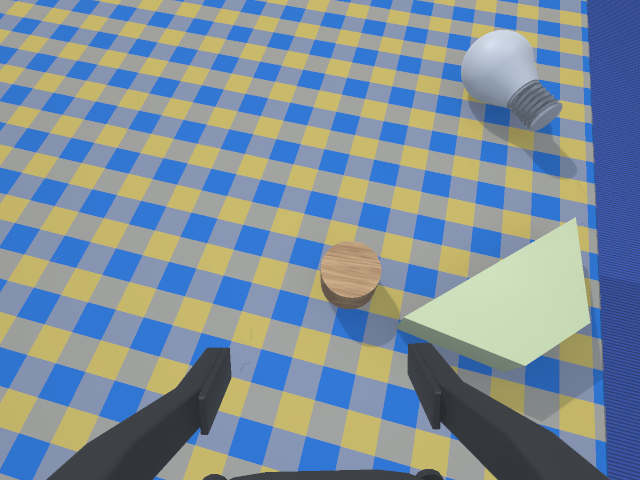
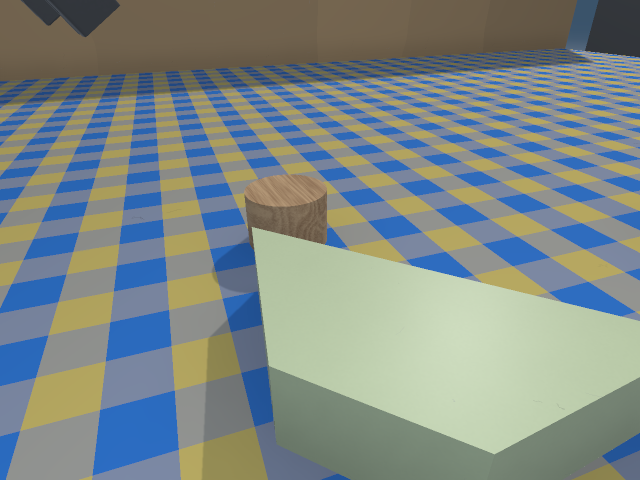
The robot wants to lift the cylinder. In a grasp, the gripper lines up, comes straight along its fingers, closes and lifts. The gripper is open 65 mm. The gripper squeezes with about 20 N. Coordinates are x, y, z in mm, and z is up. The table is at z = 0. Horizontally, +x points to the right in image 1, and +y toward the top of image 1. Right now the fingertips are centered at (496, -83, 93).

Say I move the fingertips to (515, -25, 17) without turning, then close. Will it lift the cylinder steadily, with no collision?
Yes
